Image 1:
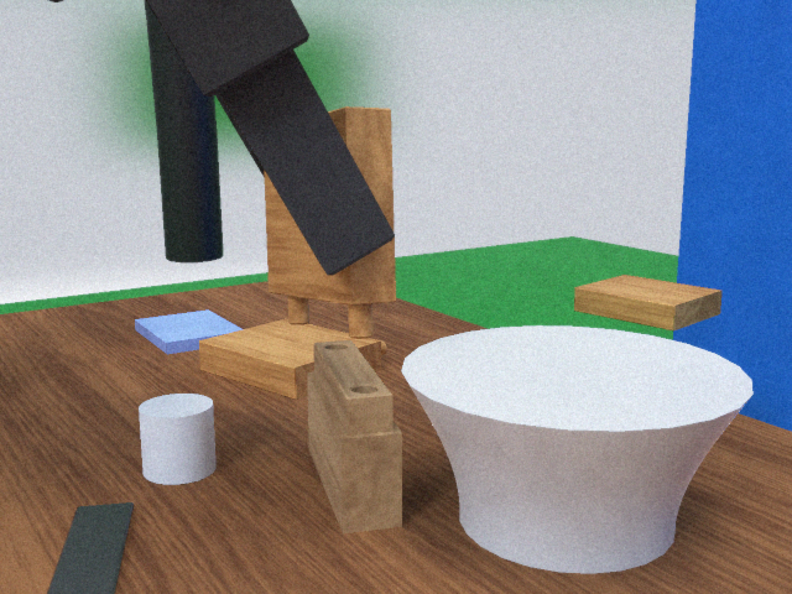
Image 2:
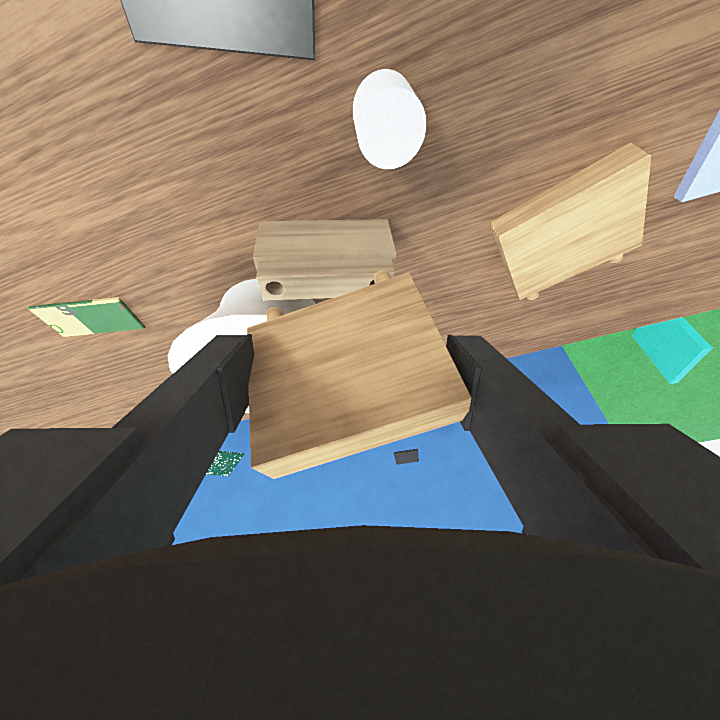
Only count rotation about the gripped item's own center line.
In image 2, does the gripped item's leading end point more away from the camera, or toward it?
away
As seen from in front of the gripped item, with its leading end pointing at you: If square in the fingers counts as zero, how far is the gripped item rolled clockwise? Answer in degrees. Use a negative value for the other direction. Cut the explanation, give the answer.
+15
